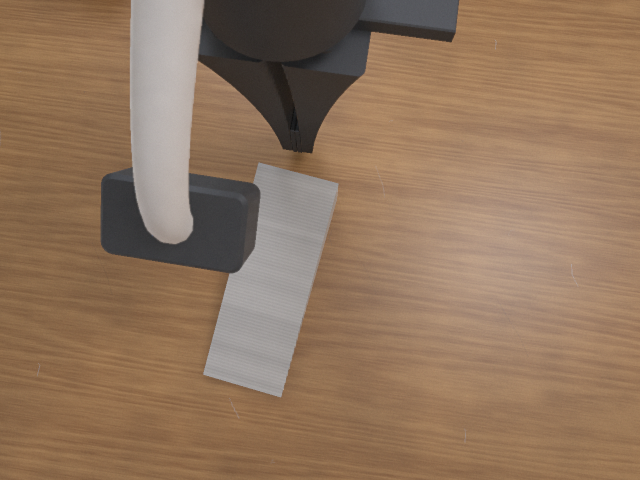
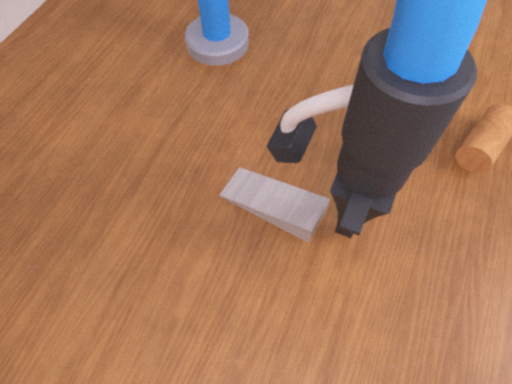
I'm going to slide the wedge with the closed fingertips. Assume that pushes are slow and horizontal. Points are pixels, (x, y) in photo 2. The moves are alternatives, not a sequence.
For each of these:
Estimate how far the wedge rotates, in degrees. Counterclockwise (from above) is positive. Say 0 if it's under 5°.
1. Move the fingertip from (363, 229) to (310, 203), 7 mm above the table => 11
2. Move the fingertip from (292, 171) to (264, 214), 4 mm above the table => 43
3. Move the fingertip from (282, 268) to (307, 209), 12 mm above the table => 31
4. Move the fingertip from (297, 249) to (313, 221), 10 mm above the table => 24
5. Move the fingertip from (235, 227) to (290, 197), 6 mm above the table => -26
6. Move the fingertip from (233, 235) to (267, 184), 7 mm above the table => -43
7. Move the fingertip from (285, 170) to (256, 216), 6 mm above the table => 53
